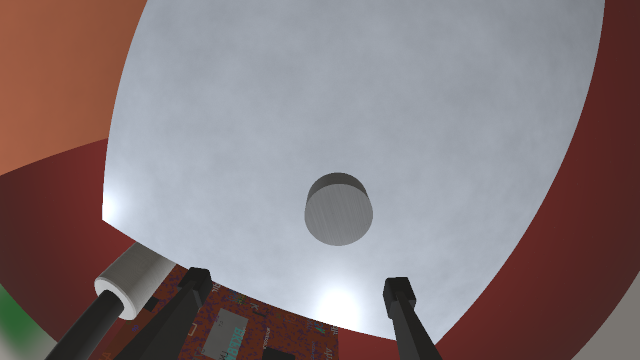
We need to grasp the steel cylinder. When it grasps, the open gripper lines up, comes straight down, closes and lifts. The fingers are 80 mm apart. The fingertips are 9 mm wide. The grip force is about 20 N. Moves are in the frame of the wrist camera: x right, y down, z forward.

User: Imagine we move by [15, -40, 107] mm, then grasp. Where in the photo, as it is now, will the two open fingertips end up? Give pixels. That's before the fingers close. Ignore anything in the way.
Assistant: [276, 188] and [372, 190]

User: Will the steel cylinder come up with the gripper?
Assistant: No

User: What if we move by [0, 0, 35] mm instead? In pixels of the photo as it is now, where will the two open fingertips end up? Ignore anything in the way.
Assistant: [233, 258] and [370, 263]

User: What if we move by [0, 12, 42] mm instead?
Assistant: [238, 273] and [367, 278]

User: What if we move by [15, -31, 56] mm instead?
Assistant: [263, 204] and [387, 206]

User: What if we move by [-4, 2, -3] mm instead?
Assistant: [202, 282] and [376, 293]

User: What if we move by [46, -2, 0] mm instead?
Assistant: [308, 279] and [471, 273]

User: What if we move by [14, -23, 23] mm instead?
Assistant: [249, 224] and [401, 227]
